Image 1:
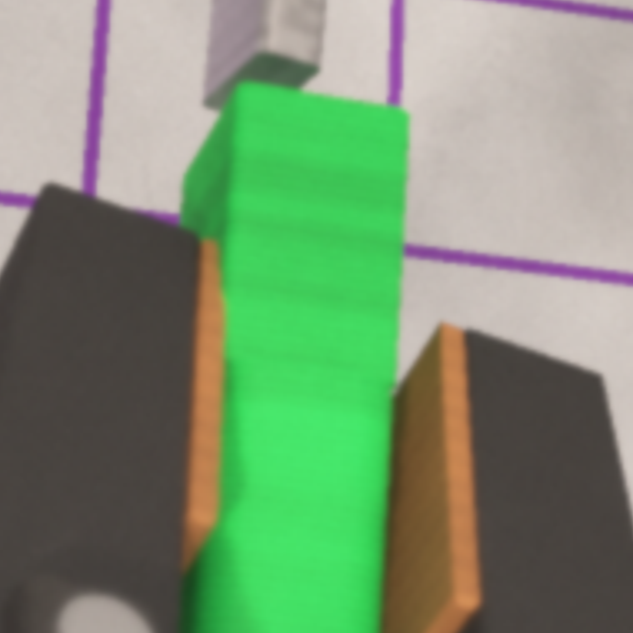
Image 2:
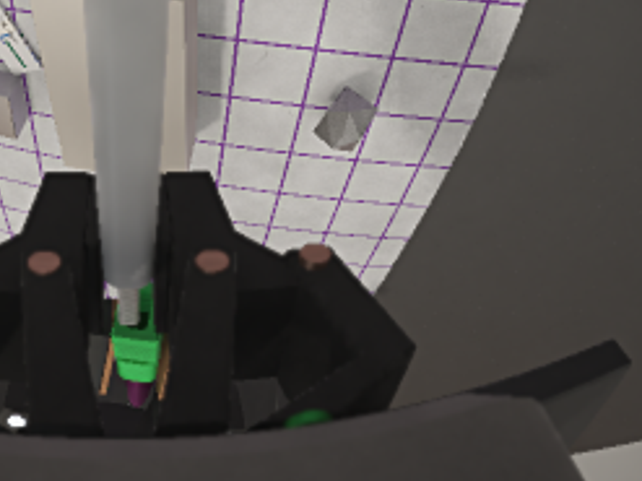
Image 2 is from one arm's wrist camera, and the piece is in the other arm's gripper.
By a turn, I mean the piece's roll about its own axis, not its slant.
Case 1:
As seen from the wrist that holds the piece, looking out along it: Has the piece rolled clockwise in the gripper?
No
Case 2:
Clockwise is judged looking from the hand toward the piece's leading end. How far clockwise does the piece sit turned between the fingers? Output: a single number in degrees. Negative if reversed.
-6
